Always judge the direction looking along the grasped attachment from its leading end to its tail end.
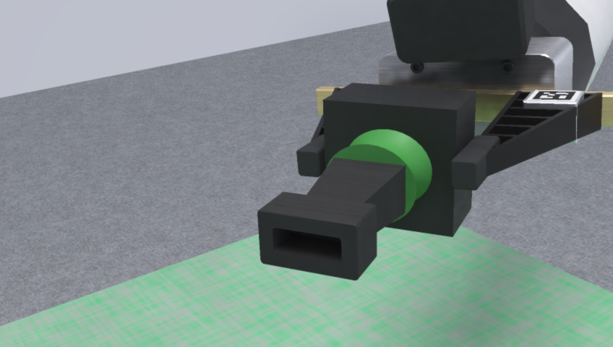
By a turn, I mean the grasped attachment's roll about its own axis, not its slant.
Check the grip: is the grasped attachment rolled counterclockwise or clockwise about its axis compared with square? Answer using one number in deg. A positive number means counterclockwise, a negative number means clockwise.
-3
